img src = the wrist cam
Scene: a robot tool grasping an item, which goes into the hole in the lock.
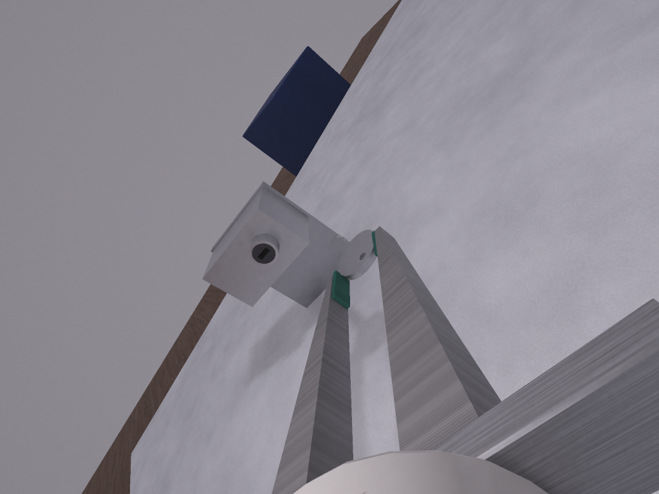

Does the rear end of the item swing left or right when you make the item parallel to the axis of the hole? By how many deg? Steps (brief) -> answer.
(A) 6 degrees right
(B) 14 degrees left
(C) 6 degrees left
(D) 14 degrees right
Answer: Tip at (334, 239)
30 mm back along its center line: (353, 251)
If it were straight, that would be at (338, 268)
The difference has a component of 14.2 px right
At about 2.01 px/mm, that's 14.2 / 2.01 = 7.1 mm
Its rear end leans asin(7.1 / 30) = 14° that way, so its tip points left
Answer: B
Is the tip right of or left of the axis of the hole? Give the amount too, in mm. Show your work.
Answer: Tip at (334, 239), hole at (263, 253)
Gap along the axis ≈ 6.3 mm
Pushed straight in, it lands at (333, 234)
Its miss has a component of 69.4 px right
Scale that way ≈ 1.71 px/mm
Offset = 69.4 / 1.71 = 40.6 mm
Answer: Right, 40.6 mm
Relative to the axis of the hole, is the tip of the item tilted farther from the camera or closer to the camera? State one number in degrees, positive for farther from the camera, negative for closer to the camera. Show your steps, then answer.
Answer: Tip at (334, 239)
30 mm back along its center line: (353, 251)
If it were straight, that would be at (338, 268)
The difference has a component of 14.9 px closer to the camera
At about 1.72 px/mm, that's 14.9 / 1.72 = 8.7 mm
Its rear end leans asin(8.7 / 30) = 17° that way, so its tip points farther from the camera
Answer: 17
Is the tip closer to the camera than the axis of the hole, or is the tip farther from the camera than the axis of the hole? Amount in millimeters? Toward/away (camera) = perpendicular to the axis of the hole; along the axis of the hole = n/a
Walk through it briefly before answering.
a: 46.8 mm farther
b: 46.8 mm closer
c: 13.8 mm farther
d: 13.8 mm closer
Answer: Tip at (334, 239), hole at (263, 253)
Gap along the axis ≈ 6.3 mm
Pushed straight in, it lands at (333, 234)
Its miss has a component of 20.6 px closer to the camera
Scale that way ≈ 1.49 px/mm
Offset = 20.6 / 1.49 = 13.8 mm
Answer: d
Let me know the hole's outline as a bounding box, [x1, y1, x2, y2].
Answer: [257, 247, 270, 259]
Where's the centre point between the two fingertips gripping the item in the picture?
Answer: (360, 257)
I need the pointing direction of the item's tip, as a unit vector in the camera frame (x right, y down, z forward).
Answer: [-0.31, -0.22, 0.93]
